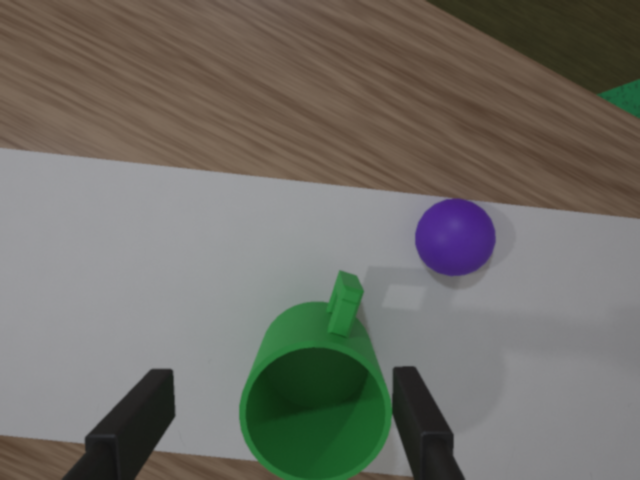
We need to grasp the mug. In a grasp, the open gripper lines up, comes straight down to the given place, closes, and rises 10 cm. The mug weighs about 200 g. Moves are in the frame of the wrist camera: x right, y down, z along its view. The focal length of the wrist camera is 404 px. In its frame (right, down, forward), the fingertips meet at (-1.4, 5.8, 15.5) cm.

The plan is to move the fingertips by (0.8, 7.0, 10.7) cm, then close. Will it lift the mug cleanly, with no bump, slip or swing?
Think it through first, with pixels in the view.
Open fingertips: (246, 438) and (374, 437)
Their height above the table: 3.1 cm
Way in: clear.
The fingers overlap it by 4.6 cm from their tips.
They only catch its edge, so the first finger pushes it aside.
Answer: No

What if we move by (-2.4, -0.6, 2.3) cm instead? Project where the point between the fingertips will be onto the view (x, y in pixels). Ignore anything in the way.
(233, 359)

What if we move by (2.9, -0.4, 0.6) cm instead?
(358, 376)

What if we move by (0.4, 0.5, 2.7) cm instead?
(297, 379)
